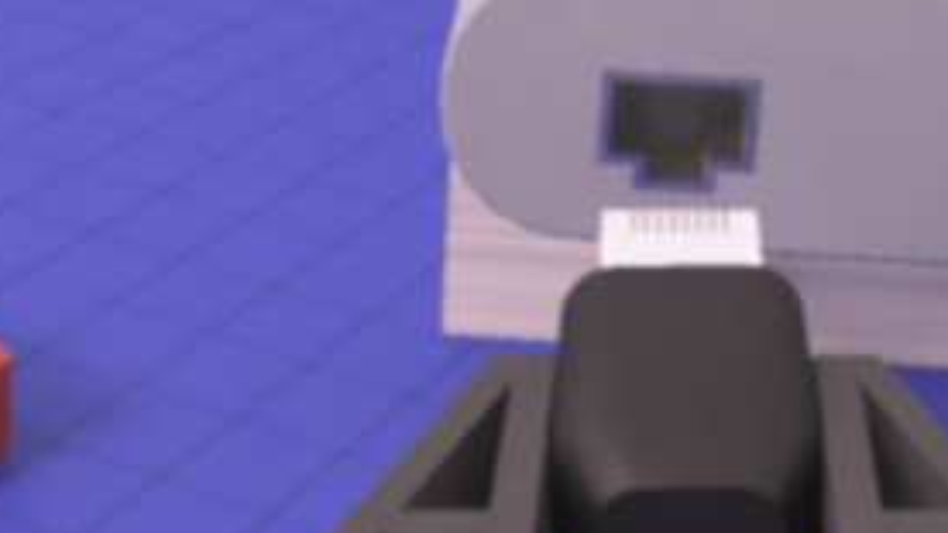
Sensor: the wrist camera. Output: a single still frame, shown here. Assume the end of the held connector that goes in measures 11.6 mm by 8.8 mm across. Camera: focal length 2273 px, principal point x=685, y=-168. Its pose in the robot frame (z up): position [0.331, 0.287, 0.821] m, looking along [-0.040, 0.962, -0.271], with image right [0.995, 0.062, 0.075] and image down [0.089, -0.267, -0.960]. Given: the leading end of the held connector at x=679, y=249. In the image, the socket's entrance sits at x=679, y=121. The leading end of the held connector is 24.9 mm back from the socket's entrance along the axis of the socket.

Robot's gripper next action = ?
Turn the held connector 4.3 degrees clockwise, as seen from its tail end. Then guide it straight in.
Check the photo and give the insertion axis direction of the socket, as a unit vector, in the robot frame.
[-0.06, 1.00, 0.00]
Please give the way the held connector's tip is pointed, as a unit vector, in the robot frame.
[-0.08, 1.00, 0.00]
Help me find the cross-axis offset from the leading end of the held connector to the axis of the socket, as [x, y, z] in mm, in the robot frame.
[-0.1, 0.0, 0.0]
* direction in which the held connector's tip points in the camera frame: [-0.02, -0.27, 0.96]
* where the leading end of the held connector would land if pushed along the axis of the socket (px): x=679, y=121
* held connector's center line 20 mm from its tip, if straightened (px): x=678, y=381
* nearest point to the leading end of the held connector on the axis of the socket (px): x=678, y=250
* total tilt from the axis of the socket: 1.0 degrees
